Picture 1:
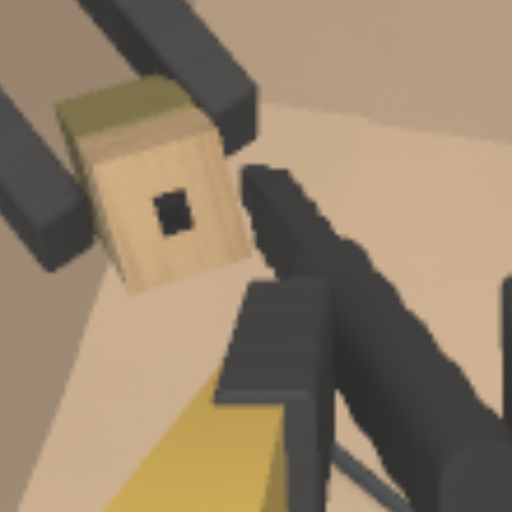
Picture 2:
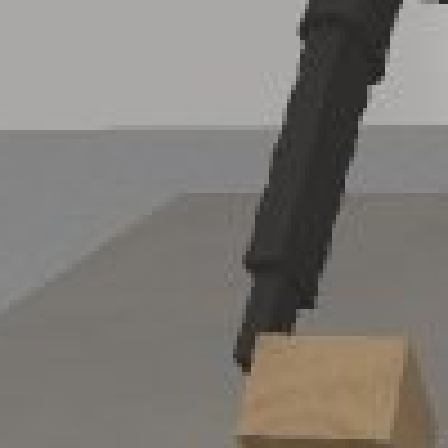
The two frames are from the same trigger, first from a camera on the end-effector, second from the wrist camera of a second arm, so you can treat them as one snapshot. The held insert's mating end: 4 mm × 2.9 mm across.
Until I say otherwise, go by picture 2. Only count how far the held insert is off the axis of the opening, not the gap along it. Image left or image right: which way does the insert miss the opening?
Image left
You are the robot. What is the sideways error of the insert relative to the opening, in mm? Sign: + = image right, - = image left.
-8 mm
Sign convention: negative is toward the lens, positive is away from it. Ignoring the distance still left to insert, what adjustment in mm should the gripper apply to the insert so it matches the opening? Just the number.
-2
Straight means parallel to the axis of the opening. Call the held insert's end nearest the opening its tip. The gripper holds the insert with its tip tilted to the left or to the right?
The tip is tilted to the left.
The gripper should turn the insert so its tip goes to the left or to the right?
So the tip goes to the right.
